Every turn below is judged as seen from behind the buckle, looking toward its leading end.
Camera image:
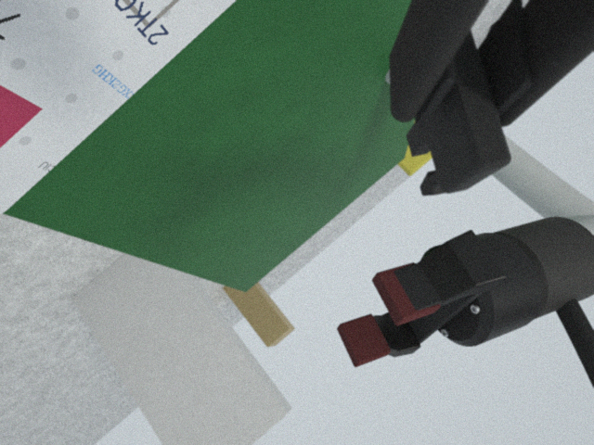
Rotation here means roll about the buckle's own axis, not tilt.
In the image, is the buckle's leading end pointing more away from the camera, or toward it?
Away
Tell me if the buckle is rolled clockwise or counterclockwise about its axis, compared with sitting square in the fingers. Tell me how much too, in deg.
Counterclockwise, 14.3 degrees
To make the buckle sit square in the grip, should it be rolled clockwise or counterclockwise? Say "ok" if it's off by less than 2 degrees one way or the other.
Clockwise
